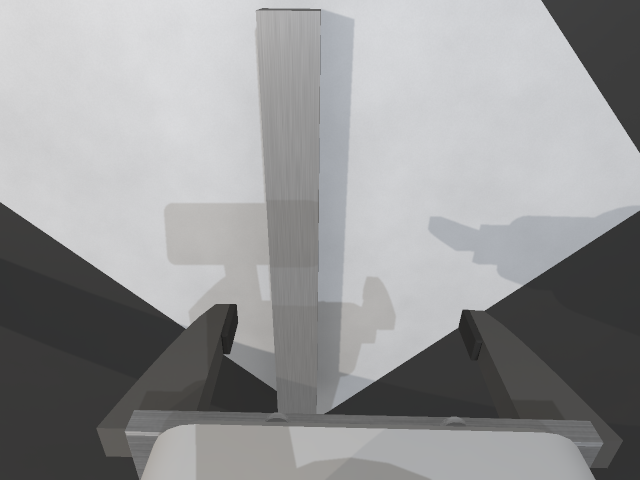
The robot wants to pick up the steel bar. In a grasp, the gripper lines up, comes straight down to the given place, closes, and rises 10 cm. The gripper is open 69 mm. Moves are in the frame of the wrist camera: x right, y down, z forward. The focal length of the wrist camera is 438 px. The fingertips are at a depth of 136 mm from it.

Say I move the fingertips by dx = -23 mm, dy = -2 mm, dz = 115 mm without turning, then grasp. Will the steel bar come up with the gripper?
No

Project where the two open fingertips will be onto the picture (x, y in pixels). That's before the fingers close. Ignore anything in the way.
(235, 275) and (355, 278)

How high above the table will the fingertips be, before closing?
32 mm

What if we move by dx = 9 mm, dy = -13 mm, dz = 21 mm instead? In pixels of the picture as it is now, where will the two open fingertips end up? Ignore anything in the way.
(274, 266) and (467, 271)

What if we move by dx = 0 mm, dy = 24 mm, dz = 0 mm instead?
(237, 389) and (459, 395)

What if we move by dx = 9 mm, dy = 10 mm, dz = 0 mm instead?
(266, 344) and (488, 349)

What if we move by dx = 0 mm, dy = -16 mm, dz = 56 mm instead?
(261, 255) and (418, 259)

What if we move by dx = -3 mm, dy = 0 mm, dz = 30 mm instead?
(243, 299) and (425, 304)

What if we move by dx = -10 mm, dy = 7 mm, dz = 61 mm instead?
(241, 305) and (395, 308)

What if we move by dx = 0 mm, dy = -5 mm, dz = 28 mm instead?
(253, 285) and (436, 290)
